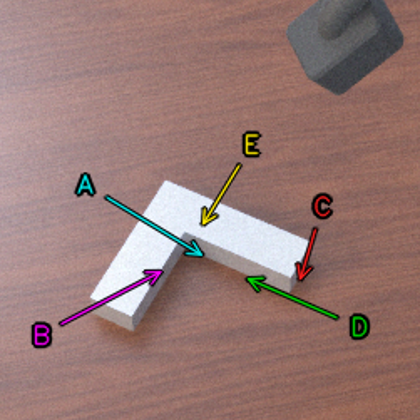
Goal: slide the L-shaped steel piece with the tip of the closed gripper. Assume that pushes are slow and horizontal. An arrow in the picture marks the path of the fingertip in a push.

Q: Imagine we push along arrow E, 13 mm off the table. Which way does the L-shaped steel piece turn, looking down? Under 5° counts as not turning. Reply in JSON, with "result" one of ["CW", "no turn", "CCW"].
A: {"result": "no turn"}
